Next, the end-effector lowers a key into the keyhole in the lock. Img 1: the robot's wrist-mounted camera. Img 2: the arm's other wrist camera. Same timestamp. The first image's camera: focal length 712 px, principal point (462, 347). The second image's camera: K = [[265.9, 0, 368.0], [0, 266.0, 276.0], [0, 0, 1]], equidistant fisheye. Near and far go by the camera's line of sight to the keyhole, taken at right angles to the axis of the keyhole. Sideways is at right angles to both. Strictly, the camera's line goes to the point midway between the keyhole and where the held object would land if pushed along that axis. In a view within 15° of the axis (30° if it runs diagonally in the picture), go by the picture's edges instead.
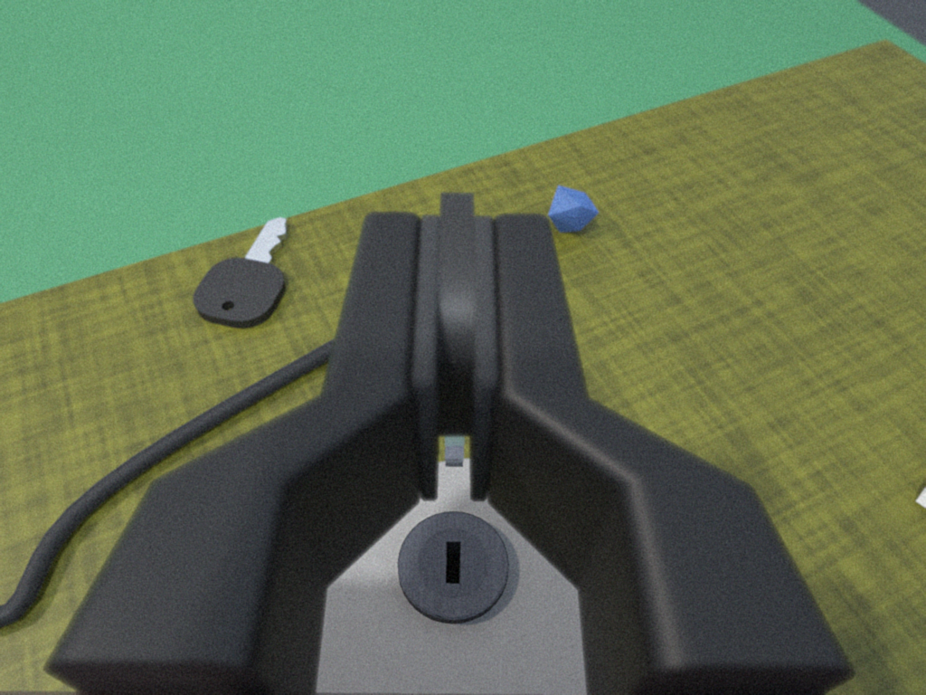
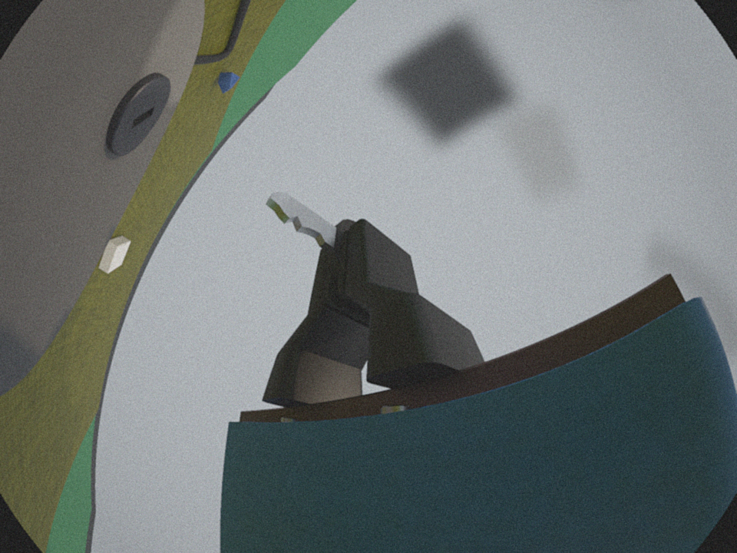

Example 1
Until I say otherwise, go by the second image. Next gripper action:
It's lined up and straight, so slide it straight in.
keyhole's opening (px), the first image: (453, 562)
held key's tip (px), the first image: (454, 459)
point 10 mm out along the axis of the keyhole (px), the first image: (453, 542)
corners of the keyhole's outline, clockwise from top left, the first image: (446, 541), (460, 541), (460, 583), (445, 583)
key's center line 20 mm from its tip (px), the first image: (455, 387)
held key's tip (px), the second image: (269, 198)
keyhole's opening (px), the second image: (143, 117)
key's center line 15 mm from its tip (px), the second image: (313, 227)
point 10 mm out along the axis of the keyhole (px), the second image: (169, 134)
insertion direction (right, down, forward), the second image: [-0.70, -0.44, -0.56]
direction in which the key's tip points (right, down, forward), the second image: [-0.70, -0.44, -0.56]
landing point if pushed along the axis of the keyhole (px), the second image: (143, 117)
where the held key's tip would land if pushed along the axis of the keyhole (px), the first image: (453, 561)
